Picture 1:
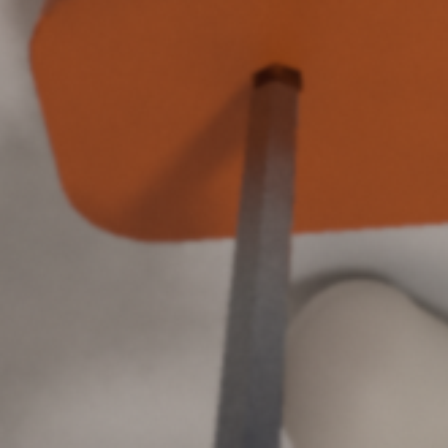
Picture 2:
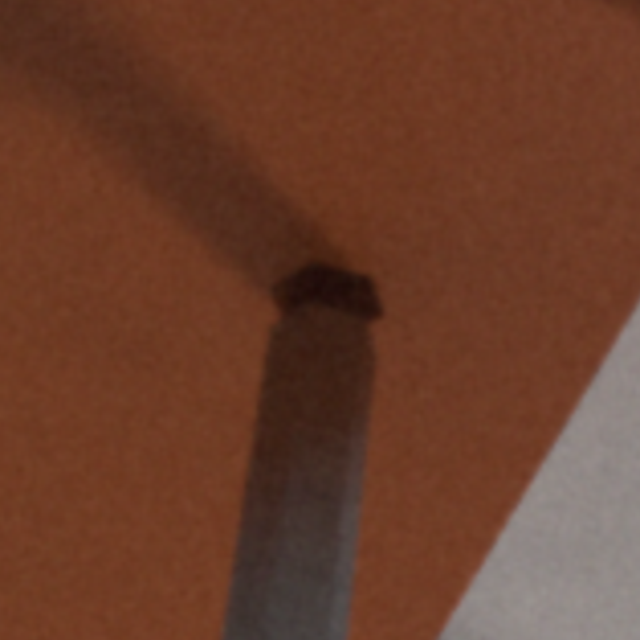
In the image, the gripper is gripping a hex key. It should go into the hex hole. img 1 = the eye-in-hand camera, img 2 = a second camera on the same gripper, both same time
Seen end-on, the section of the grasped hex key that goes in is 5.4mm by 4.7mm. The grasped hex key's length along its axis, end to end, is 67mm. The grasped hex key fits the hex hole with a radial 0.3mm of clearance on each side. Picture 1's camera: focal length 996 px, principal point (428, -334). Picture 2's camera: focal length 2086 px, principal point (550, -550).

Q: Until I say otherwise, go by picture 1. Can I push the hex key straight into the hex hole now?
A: Yes. It's lined up and straight, so slide it straight in.
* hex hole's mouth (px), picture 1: (277, 82)
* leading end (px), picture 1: (275, 96)
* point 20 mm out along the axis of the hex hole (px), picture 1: (262, 273)
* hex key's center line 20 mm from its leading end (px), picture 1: (259, 294)
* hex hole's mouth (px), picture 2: (327, 301)
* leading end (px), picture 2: (324, 332)
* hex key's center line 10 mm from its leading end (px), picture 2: (298, 530)
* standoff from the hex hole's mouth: 0.18 cm
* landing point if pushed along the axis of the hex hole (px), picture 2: (328, 300)
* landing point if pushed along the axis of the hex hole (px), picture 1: (276, 82)
